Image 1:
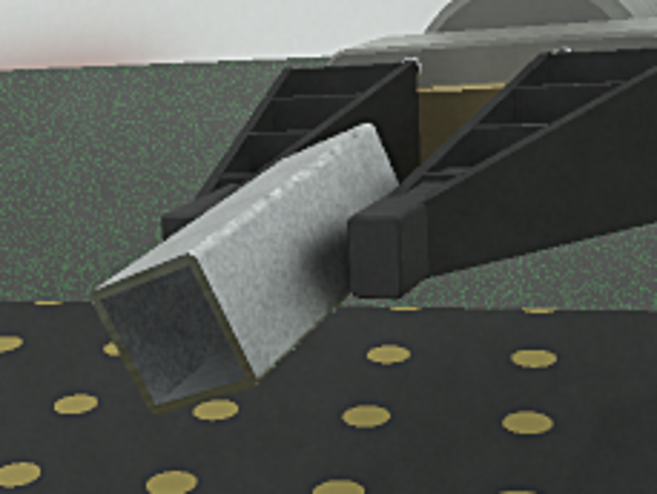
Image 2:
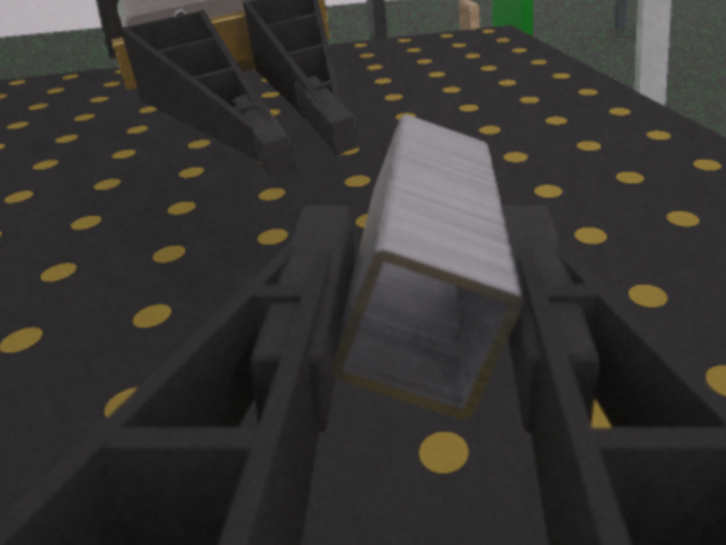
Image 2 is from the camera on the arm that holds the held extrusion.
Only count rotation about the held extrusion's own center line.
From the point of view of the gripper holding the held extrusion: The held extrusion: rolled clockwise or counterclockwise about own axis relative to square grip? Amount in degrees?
clockwise, 20°

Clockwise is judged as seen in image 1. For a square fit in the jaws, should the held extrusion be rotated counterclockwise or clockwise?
clockwise

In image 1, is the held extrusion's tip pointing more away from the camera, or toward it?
toward
